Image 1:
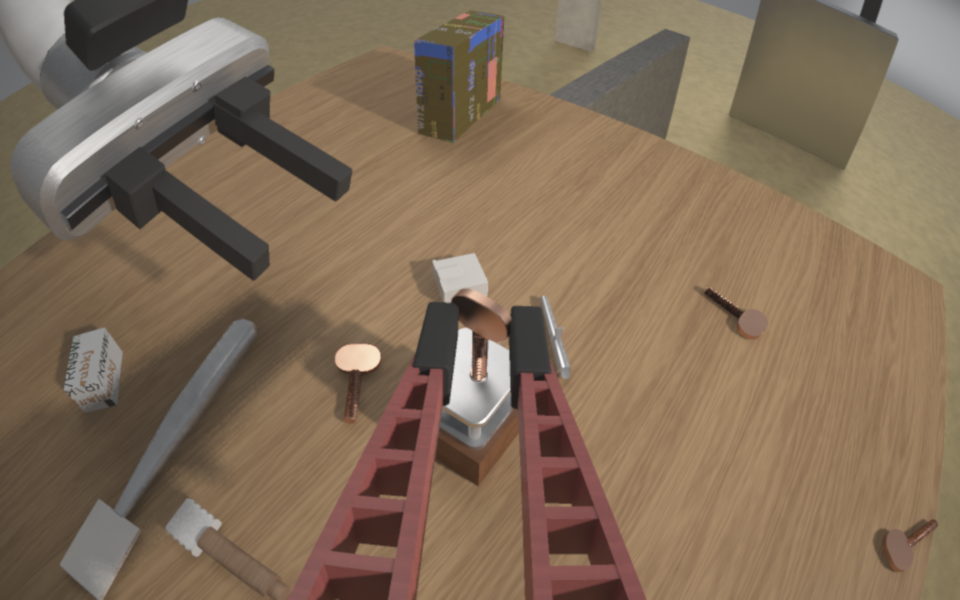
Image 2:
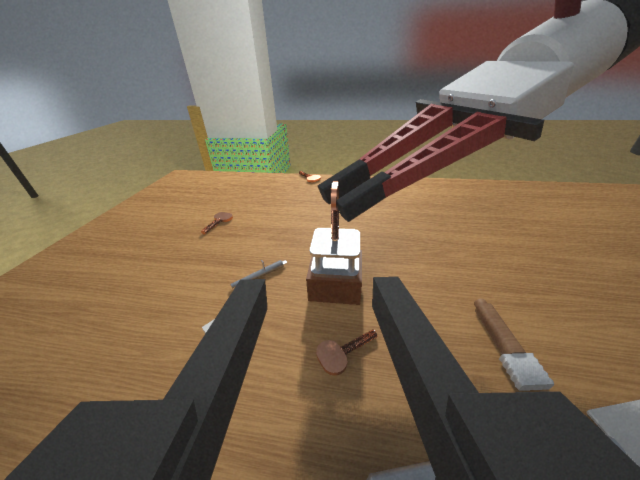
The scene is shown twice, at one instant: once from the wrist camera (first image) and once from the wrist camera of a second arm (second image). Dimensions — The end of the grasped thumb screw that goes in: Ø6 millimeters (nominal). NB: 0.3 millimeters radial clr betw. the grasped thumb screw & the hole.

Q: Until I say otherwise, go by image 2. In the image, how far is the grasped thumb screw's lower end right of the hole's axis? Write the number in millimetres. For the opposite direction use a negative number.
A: 0.0
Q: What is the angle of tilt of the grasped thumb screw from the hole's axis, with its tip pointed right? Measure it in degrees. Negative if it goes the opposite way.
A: 0
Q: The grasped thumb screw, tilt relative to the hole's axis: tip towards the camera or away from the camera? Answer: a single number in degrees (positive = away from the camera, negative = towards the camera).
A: 0
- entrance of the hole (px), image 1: [478, 375]
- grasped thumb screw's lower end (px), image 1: [478, 375]
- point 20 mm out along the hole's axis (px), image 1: [480, 343]
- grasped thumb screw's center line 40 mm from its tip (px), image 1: [481, 304]
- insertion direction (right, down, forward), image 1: [-0.02, 0.67, 0.74]
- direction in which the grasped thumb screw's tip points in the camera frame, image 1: [-0.02, 0.67, 0.74]
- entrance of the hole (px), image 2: [335, 238]
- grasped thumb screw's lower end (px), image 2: [335, 237]
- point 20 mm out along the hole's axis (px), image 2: [335, 214]
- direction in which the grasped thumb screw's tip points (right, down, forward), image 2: [0.03, 0.81, 0.58]
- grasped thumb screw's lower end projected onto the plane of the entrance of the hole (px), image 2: [335, 238]
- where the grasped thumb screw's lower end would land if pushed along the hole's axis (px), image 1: [478, 375]
